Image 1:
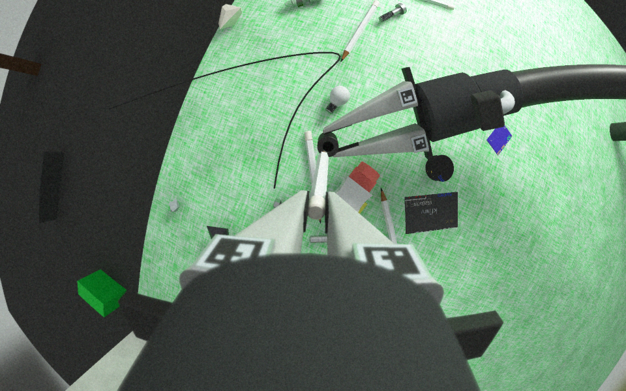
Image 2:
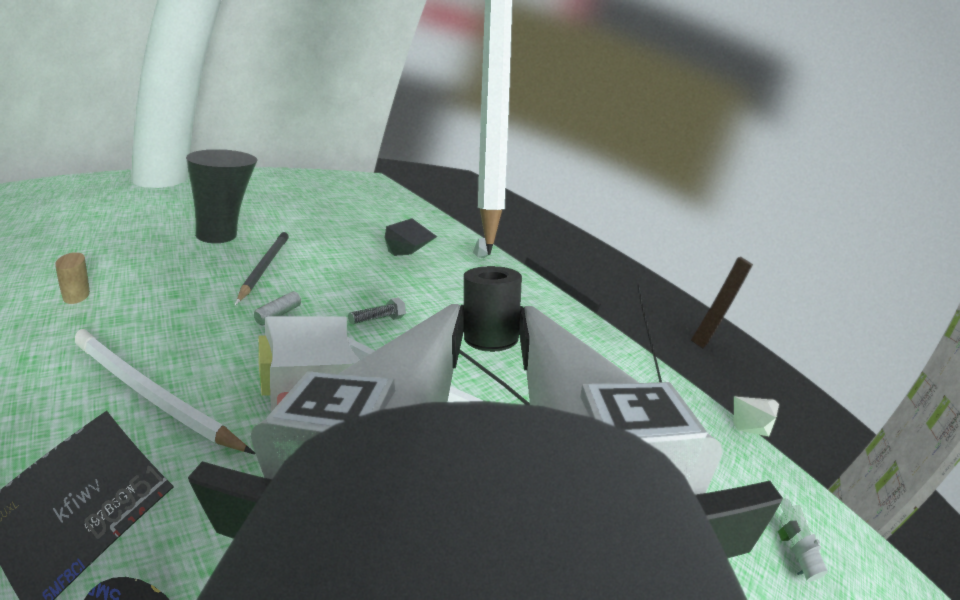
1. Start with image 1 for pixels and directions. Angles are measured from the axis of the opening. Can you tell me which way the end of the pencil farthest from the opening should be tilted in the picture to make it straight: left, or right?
Right
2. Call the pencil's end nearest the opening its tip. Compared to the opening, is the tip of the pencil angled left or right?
Right.
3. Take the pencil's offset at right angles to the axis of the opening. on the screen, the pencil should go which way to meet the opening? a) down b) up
b
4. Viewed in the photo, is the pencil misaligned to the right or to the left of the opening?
Left
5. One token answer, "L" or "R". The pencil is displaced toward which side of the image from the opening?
L
